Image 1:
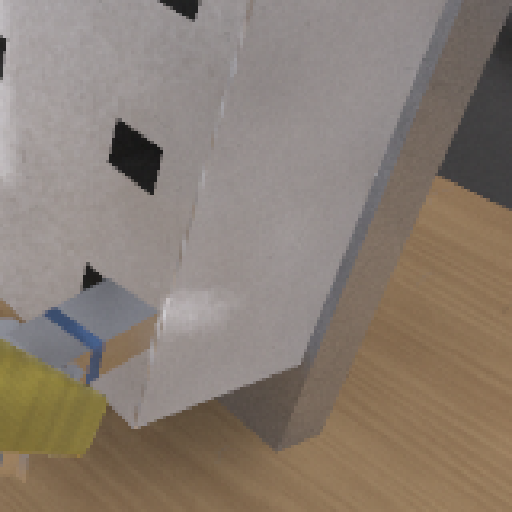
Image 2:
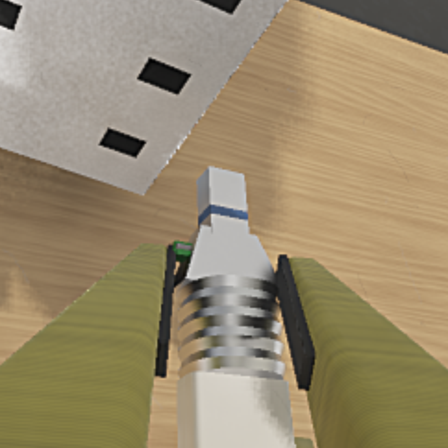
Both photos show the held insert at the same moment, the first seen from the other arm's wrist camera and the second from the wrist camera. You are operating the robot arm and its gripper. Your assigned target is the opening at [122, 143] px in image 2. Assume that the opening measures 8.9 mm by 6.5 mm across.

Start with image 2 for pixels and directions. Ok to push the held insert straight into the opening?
Not yet. Tilt the held insert's back end 7° left and 6° toward the camera, pivoting on its leading end. Shift the held insert 20.8 mm left and 7.8 mm away from the camera. Then push it straight in.

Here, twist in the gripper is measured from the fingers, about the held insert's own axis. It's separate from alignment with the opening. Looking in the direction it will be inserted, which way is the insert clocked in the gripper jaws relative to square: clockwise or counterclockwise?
Clockwise

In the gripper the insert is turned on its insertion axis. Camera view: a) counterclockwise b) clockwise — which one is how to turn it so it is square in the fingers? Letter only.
a
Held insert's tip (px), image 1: (130, 311)
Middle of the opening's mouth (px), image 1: (102, 298)
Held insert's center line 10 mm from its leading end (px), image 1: (66, 347)
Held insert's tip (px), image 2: (220, 176)
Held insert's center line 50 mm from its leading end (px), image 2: (236, 441)
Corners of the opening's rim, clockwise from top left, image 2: (108, 127), (147, 141), (135, 158), (98, 144)
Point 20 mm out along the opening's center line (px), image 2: (108, 219)
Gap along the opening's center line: 11.9 mm
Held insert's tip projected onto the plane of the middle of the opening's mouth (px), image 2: (223, 131)
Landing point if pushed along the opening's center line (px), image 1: (212, 282)
